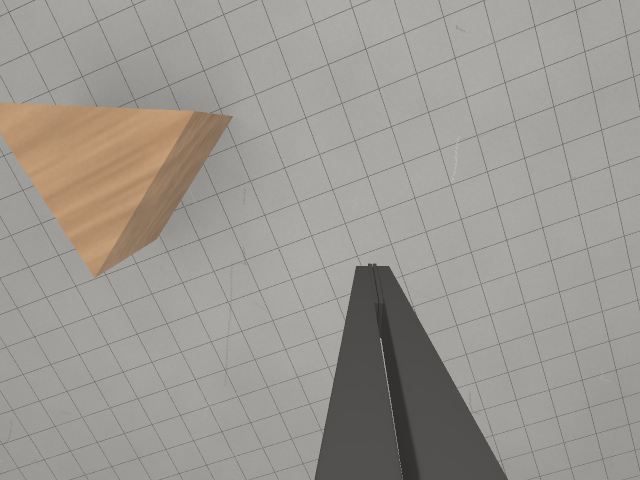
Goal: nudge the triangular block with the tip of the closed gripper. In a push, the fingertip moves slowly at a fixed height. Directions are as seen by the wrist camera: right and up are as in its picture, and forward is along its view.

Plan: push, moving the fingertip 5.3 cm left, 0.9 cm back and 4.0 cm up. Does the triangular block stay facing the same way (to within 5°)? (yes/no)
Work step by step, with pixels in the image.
The push goes from (371, 280) to (141, 104).
In the image, it goes mostly left.
The center of mass is at (128, 161). Projected to the push's height, it's at (121, 162).
The push's line passes above the center of mass.
Pushing left, above the center of mass, turns it counterclockwise.
Answer: no
